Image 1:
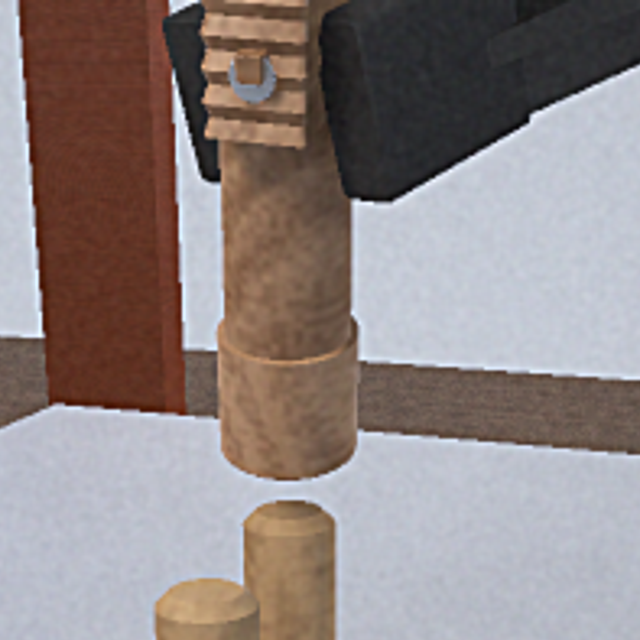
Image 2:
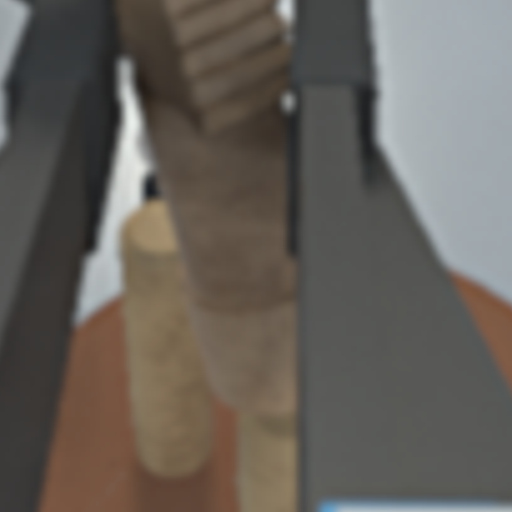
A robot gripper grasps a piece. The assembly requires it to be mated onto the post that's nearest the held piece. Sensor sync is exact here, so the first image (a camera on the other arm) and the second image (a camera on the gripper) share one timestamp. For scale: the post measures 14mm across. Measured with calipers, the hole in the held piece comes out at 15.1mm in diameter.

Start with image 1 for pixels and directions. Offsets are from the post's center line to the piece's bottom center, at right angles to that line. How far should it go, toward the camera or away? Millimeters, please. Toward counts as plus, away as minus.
-1.7 mm
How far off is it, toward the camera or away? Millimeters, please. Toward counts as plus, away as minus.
+1.7 mm
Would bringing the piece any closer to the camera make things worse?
Yes
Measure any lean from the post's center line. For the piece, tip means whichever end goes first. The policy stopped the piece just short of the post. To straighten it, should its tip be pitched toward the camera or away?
Its tip should be pitched toward the camera.
